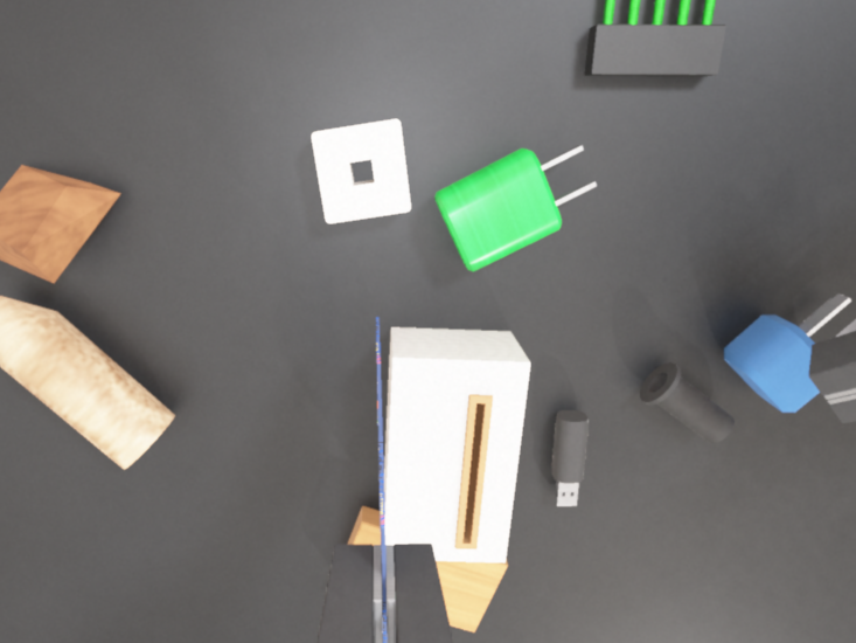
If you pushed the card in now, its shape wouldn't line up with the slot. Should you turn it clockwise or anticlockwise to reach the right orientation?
Turn it clockwise.

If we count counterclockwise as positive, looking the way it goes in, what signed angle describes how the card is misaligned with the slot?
3°

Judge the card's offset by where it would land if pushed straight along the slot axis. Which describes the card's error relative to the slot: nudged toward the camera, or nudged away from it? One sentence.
It's nudged toward the camera.

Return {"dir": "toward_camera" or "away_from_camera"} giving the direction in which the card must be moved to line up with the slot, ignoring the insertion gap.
{"dir": "away_from_camera"}

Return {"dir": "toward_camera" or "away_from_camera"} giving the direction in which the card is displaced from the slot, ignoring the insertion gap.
{"dir": "toward_camera"}

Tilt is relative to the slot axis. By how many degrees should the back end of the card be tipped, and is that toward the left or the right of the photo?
2°, toward the right.

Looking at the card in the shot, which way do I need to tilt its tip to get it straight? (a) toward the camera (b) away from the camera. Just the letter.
b

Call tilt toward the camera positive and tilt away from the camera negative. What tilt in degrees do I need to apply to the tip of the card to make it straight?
-15°

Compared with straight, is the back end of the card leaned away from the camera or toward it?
Away from the camera

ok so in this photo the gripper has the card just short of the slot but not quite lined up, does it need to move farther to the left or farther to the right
farther to the right

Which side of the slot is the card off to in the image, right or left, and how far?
Left, 27 mm
